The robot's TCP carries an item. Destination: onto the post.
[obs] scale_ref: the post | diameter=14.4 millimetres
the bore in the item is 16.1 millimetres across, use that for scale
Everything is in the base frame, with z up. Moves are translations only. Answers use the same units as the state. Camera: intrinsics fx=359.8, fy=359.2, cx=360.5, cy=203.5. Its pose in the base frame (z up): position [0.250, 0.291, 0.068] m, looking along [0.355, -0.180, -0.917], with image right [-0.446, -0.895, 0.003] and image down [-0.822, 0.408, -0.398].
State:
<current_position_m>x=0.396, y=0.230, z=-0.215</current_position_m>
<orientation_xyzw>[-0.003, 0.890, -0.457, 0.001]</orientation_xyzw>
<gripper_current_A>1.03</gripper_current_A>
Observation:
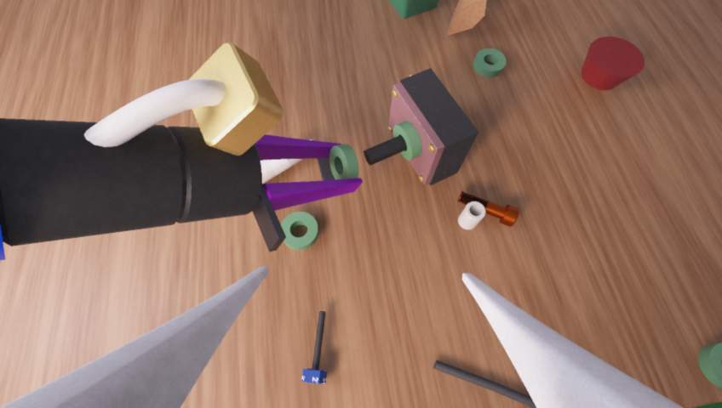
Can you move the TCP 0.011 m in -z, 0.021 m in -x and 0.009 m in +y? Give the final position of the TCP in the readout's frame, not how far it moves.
x=0.375, y=0.239, z=-0.226
